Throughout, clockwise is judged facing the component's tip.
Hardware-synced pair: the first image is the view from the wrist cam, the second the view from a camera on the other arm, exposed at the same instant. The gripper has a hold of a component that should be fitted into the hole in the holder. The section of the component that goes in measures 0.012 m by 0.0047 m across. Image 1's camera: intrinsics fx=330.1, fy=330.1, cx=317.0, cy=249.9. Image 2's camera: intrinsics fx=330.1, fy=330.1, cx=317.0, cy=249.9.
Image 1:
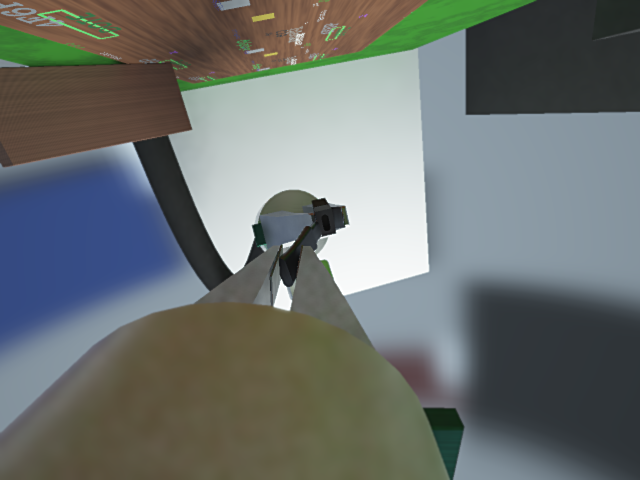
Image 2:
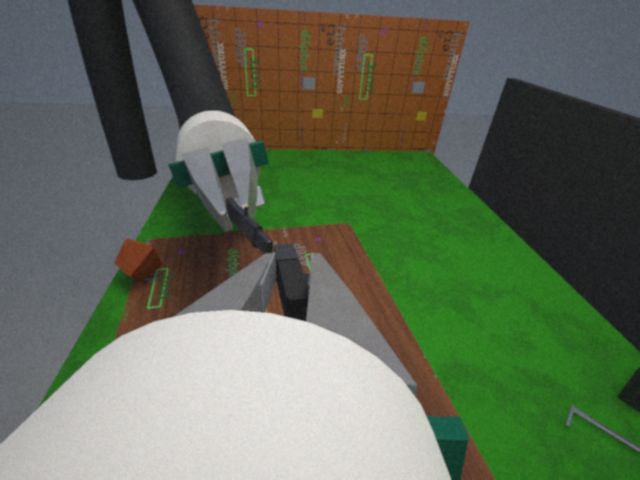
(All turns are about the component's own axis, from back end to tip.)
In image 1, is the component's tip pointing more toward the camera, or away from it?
away
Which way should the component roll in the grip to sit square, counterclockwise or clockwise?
counterclockwise
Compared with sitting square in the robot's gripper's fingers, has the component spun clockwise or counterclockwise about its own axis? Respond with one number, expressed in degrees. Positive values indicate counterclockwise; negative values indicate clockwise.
-18
